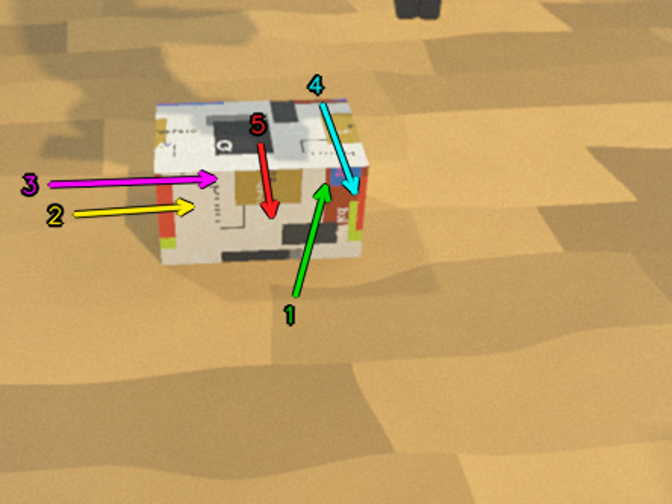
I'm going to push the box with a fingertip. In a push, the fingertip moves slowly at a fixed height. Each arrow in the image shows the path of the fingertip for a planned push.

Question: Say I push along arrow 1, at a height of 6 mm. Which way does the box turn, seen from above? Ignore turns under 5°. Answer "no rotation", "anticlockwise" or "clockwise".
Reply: anticlockwise

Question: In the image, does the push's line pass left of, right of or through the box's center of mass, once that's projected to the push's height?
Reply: Right of it

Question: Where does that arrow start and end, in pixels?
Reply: From (295, 295) to (325, 186)
